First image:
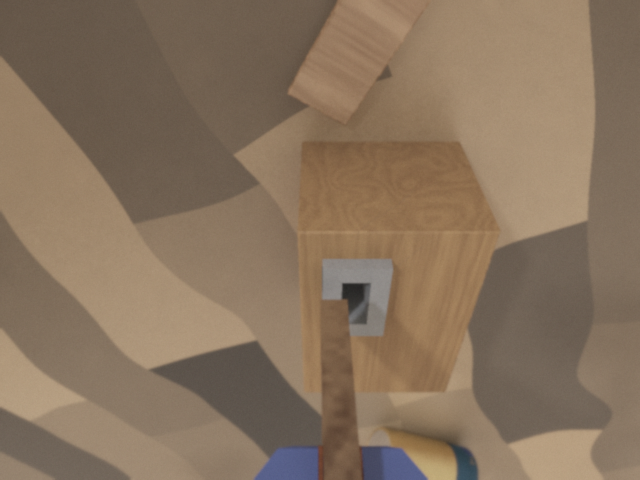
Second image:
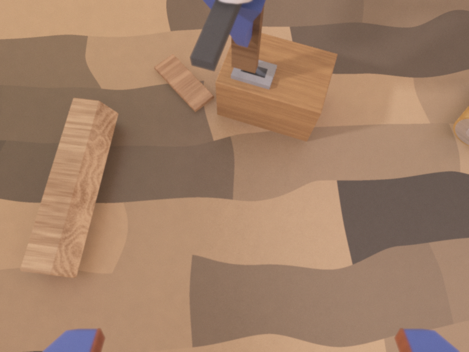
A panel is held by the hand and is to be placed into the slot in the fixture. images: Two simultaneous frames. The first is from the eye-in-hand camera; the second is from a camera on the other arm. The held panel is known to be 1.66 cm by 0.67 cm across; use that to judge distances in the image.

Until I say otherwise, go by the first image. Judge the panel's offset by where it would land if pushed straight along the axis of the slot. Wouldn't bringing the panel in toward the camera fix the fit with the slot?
No
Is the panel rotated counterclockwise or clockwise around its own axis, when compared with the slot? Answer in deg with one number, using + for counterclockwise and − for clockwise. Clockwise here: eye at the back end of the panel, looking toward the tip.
0
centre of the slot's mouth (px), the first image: (355, 304)
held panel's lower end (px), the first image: (333, 320)
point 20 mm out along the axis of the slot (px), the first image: (359, 365)
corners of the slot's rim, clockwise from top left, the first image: (342, 283), (371, 283), (366, 324), (340, 324)
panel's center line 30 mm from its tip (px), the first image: (338, 431)
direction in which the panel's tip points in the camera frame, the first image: [-0.01, -0.65, 0.76]
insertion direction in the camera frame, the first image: [0.00, -0.67, 0.75]
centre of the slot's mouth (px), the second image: (254, 70)
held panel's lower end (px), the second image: (244, 66)
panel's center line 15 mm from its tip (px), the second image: (245, 51)
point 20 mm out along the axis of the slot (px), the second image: (256, 51)
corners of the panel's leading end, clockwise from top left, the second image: (234, 59), (258, 65), (255, 73), (231, 67)
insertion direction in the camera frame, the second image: [-0.02, 0.32, 0.95]
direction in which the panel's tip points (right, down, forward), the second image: [0.00, 0.34, 0.94]
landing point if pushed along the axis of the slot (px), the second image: (244, 75)
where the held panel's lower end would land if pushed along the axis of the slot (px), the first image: (332, 291)
